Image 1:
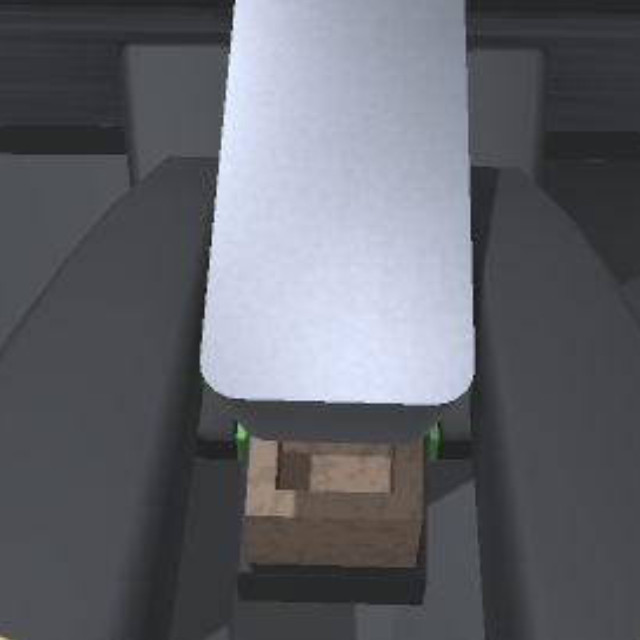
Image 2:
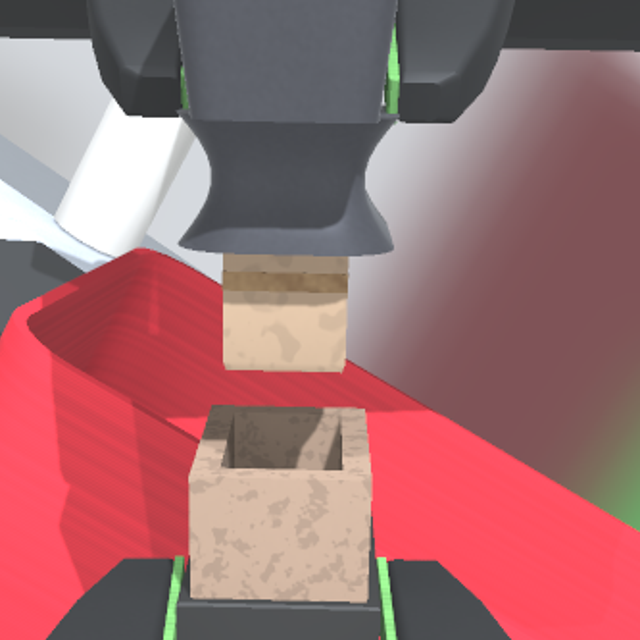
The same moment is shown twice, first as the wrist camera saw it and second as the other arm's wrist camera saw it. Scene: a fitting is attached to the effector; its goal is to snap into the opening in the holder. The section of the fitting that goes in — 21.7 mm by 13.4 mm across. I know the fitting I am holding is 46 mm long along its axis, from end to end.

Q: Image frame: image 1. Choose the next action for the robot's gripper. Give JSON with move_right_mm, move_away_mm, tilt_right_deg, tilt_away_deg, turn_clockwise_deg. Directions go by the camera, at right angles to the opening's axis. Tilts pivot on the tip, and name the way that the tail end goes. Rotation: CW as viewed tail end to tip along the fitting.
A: {"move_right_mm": 0.1, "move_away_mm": 0.0, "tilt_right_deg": 0, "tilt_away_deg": 0, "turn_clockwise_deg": 0}
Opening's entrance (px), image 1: (337, 404)
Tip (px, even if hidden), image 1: (338, 360)
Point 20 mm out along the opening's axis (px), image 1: (340, 322)
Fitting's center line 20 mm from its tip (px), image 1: (341, 267)
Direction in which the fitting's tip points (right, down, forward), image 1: [-0.04, 0.61, 0.79]
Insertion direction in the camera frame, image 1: [-0.04, 0.61, 0.79]
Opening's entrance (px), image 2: (284, 439)
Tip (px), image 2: (287, 348)
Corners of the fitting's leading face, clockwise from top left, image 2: (239, 328), (340, 330), (341, 372), (226, 369)
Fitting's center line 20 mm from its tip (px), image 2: (289, 175)
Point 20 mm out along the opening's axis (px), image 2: (287, 274)
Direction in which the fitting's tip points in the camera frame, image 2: [-0.02, 0.94, 0.34]
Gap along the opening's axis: 11.2 mm
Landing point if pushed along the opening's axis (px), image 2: (285, 439)
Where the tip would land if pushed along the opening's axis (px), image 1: (336, 404)

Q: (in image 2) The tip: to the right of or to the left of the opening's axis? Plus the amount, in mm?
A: 0.1 mm right

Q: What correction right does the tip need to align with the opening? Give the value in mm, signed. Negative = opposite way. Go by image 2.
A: -0.1

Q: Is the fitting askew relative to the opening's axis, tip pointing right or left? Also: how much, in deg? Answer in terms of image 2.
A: 0°
